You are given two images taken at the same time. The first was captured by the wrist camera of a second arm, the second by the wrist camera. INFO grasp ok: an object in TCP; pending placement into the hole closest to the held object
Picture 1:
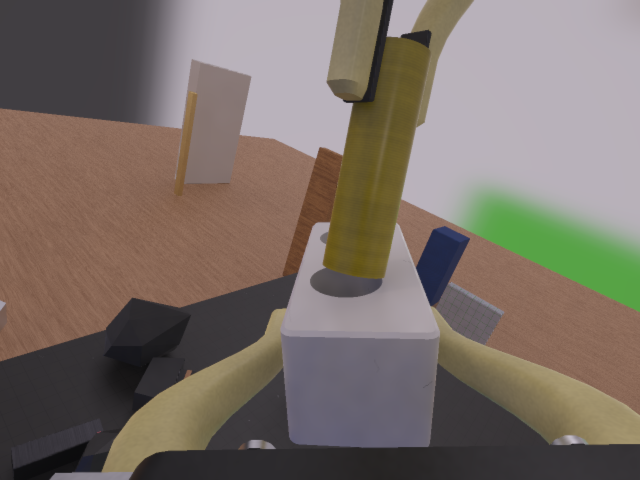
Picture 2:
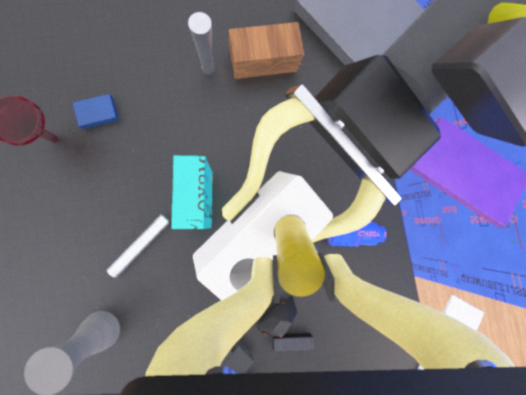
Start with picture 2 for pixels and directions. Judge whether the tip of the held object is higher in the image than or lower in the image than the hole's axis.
higher
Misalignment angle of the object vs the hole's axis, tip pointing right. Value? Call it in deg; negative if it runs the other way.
18
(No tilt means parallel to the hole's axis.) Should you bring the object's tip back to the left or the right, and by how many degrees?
The left, 18°
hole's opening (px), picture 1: [345, 279]
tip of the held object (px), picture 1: [353, 269]
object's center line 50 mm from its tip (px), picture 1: [394, 64]
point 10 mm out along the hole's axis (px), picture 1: [345, 243]
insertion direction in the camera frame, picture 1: [0.03, 0.94, 0.35]
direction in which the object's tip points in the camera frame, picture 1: [-0.18, 0.98, 0.12]
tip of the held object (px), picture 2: [290, 230]
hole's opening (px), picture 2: [290, 231]
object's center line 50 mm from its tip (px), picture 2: [300, 271]
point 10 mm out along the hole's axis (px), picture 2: [297, 236]
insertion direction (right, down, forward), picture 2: [-0.29, -0.16, 0.94]
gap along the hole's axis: 3.0 mm
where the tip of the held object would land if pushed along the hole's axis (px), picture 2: [288, 228]
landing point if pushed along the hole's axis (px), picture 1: [353, 280]
